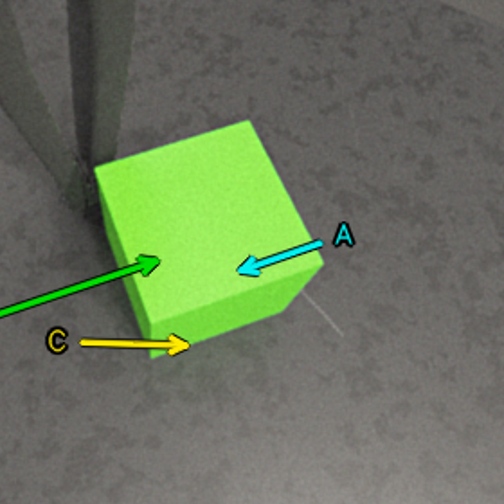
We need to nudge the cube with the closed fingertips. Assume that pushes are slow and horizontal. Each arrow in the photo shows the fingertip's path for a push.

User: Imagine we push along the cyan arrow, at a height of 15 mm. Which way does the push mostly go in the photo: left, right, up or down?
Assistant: left

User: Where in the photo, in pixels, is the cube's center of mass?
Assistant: [196, 246]

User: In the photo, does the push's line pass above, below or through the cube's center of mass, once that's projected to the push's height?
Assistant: Below it

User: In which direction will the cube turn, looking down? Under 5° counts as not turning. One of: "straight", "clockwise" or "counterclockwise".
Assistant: clockwise
